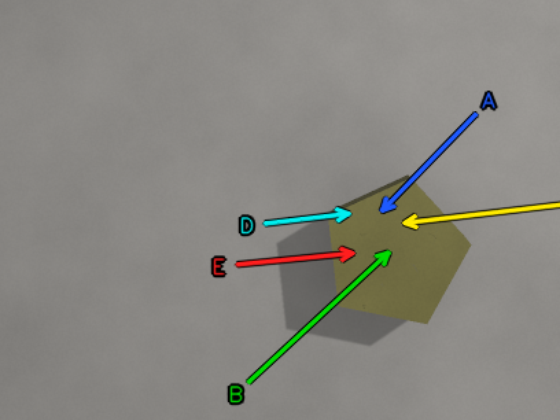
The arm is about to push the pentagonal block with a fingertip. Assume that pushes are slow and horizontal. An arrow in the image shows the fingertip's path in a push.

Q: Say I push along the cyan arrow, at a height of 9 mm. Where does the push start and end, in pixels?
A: From (265, 223) to (348, 213)

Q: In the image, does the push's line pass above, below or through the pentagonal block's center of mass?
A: Above it

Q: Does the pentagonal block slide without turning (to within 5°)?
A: No
